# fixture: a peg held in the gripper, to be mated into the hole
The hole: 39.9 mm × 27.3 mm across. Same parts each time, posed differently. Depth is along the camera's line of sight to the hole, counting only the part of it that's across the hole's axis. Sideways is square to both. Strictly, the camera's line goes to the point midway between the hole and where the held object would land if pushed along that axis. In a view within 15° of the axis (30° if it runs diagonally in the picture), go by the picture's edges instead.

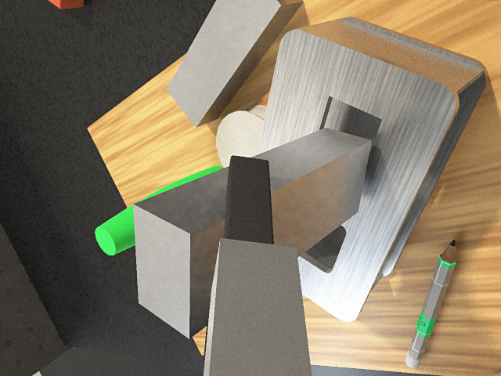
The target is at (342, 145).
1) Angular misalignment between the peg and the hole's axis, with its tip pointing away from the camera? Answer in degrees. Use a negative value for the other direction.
2.6

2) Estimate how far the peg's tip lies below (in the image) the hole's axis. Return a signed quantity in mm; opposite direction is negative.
9.5

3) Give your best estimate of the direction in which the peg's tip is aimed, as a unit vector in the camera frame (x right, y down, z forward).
[0.62, -0.29, 0.72]

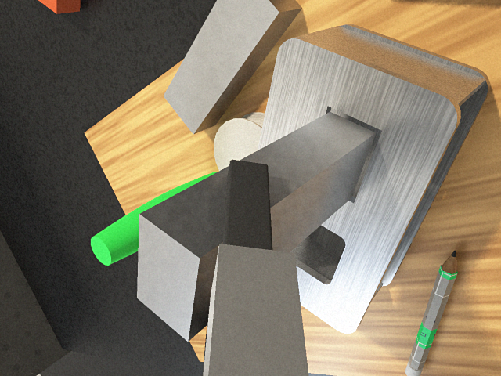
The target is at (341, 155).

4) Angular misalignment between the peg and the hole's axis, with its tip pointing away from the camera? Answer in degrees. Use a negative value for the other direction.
0.0

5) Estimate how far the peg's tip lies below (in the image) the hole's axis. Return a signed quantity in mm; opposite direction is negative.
0.0

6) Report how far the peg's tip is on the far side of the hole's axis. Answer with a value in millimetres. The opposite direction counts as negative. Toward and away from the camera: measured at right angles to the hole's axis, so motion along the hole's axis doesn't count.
0.0

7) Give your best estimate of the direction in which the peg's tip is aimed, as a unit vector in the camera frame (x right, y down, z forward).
[0.61, -0.38, 0.70]

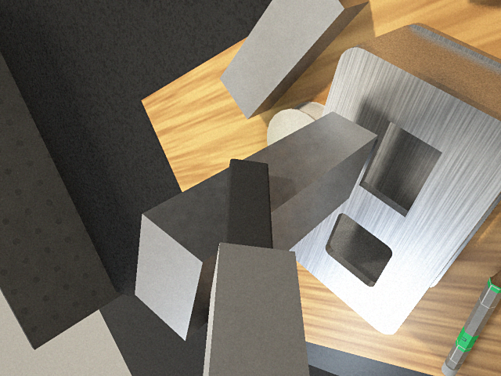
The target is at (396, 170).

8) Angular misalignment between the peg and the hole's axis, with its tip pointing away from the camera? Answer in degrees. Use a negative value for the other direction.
8.6

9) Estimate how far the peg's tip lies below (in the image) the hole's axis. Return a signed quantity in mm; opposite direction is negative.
-19.9

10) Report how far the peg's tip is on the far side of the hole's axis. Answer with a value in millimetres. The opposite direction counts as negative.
11.2

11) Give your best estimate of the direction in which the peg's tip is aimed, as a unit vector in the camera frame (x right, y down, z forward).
[0.61, -0.38, 0.70]

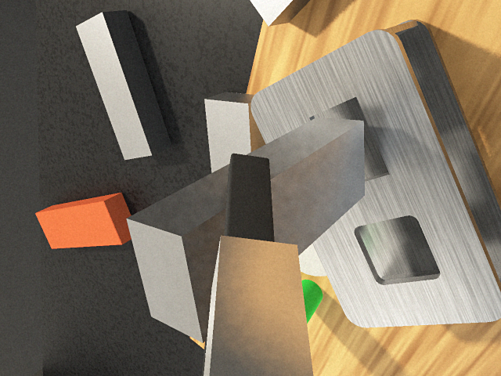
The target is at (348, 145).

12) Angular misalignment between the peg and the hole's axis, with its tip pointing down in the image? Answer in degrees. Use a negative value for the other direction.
-1.7

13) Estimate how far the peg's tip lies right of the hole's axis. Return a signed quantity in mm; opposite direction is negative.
1.7

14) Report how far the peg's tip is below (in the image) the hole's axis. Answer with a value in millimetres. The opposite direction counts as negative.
1.3

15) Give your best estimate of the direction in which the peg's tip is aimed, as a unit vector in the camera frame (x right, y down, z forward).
[0.61, -0.38, 0.70]

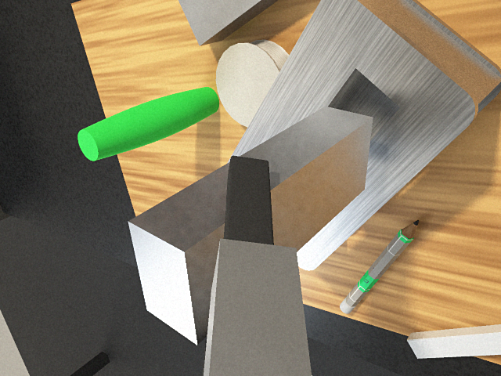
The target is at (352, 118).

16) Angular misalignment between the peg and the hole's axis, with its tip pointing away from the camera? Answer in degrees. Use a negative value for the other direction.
-2.4

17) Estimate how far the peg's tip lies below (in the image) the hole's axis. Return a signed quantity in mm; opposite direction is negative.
9.8

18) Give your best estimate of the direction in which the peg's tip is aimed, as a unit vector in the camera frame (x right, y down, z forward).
[0.63, -0.42, 0.66]
